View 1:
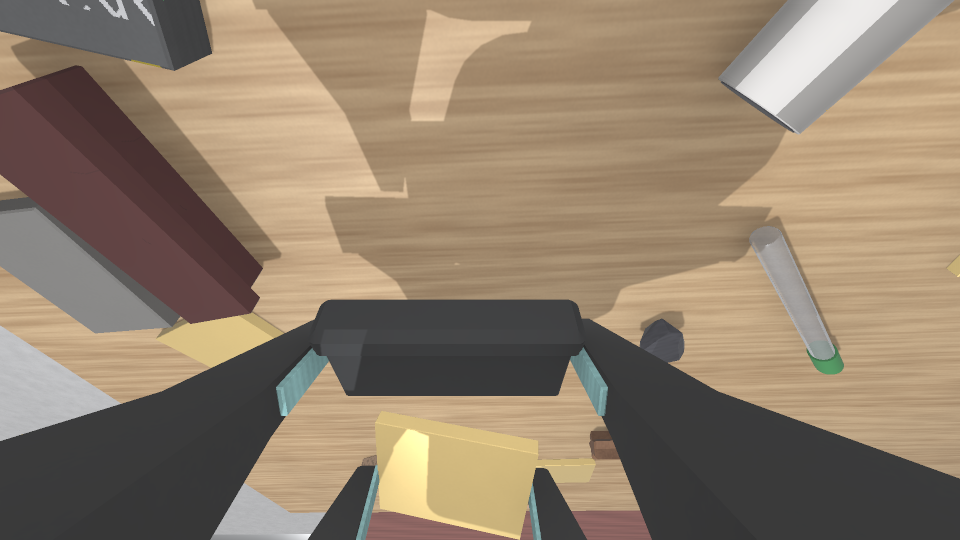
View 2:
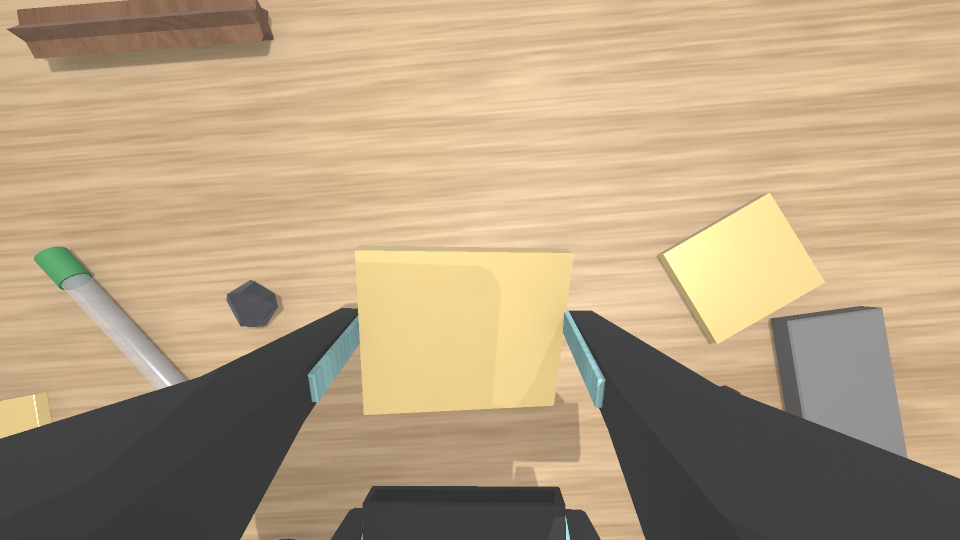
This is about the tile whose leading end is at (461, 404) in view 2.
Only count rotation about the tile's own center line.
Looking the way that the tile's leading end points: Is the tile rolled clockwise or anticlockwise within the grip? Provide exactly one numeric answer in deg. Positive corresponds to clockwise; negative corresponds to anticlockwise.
-10
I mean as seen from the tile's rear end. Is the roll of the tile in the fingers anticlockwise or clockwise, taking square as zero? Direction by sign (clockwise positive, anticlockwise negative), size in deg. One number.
-10
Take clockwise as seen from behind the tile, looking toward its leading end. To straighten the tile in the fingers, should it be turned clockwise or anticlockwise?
Clockwise
